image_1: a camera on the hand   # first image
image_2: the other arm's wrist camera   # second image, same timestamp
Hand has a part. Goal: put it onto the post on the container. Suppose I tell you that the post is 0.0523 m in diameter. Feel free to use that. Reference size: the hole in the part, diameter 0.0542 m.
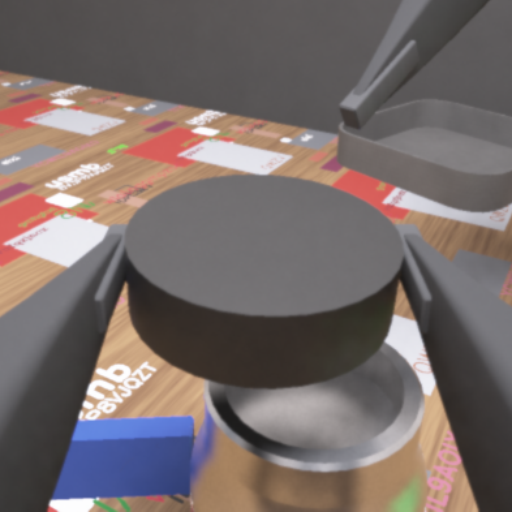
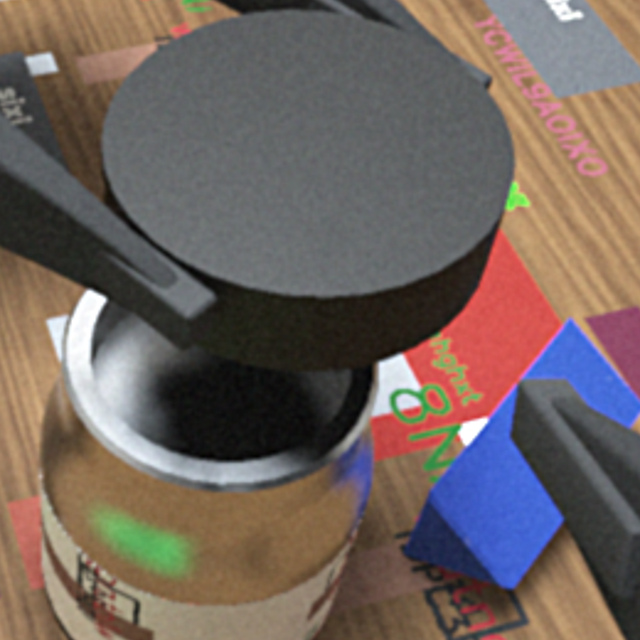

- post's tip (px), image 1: [313, 379]
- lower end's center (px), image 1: [260, 296]
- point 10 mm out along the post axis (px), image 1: [315, 345]
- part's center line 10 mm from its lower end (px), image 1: [263, 259]
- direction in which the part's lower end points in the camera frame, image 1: [-0.05, 0.89, 0.45]
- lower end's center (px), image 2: [294, 219]
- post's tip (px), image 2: [219, 351]
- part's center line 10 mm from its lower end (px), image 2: [300, 173]
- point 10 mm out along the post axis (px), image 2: [225, 313]
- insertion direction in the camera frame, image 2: [0.00, 0.61, 0.79]
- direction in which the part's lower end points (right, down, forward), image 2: [0.04, 0.62, 0.78]
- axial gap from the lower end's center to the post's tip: 22.6 mm
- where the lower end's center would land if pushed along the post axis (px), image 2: [275, 311]
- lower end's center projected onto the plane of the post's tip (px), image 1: [259, 376]

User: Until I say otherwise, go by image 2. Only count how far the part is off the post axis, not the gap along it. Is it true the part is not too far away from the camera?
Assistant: No

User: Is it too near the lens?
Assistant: No

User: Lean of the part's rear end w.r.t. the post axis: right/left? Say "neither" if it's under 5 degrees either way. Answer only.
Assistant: neither

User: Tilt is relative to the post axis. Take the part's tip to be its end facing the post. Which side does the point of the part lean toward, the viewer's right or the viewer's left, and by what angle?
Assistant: The viewer's right, 3°
